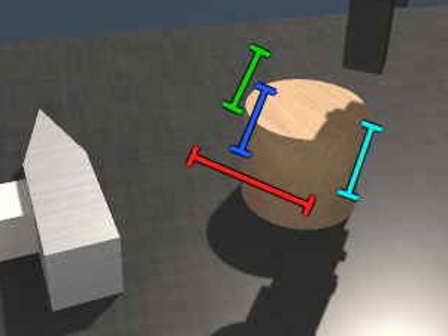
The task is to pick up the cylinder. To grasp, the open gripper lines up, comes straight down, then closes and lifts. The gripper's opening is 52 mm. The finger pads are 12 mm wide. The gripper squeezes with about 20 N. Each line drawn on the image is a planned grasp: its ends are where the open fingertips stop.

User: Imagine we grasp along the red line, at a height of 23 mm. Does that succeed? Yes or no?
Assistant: No
